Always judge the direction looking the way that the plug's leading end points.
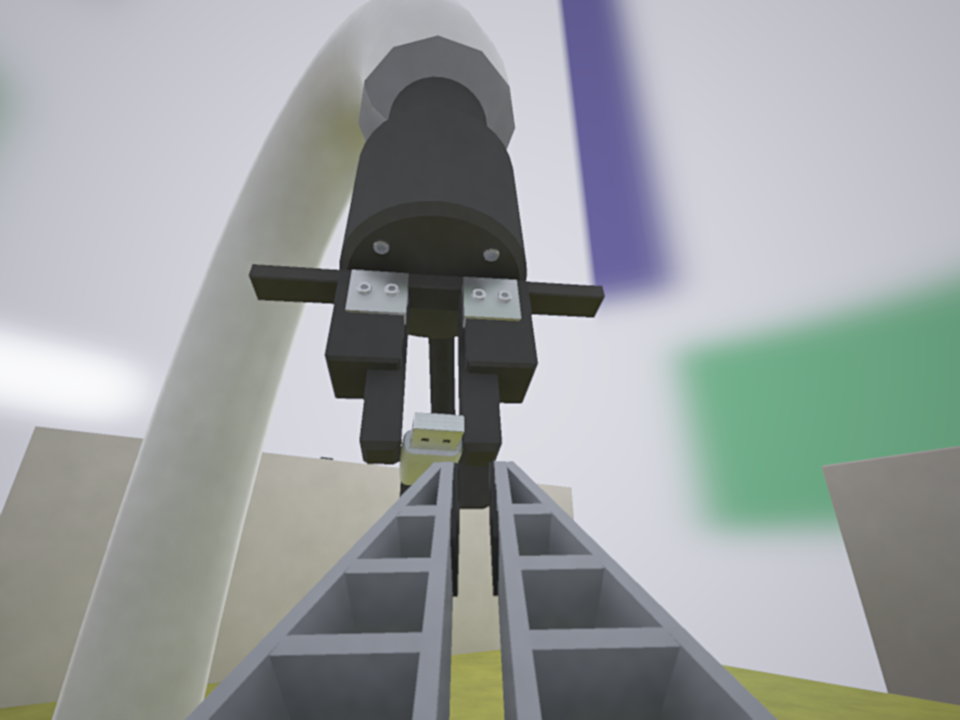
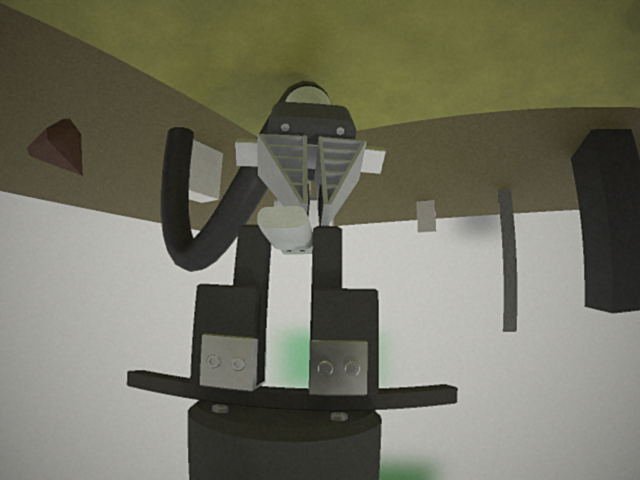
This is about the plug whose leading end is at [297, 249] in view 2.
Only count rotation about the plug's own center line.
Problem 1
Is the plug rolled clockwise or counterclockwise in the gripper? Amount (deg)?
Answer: Counterclockwise, 1°
